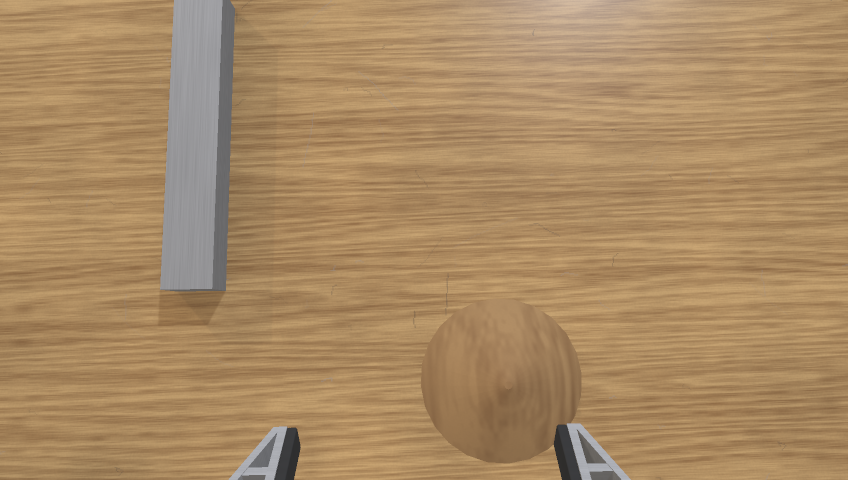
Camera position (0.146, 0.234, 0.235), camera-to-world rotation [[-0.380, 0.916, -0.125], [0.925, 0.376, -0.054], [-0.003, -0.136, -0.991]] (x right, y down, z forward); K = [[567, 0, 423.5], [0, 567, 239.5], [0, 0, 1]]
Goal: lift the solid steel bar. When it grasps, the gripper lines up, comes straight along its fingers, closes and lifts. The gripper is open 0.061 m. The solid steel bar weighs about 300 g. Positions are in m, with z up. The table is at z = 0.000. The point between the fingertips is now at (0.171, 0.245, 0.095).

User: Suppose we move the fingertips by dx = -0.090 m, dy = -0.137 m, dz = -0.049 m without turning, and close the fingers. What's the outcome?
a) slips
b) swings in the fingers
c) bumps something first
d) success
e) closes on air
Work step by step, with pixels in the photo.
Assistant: Open fingertips: (82, 15) and (253, 13)
Their height above the table: 0.046 m
Way in: clear.
Between the pads: nothing. They close 0.037 m short of it.
Answer: e

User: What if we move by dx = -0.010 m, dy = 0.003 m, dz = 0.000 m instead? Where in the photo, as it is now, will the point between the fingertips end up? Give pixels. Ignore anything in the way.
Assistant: (452, 400)

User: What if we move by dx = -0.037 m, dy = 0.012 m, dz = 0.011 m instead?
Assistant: (538, 310)
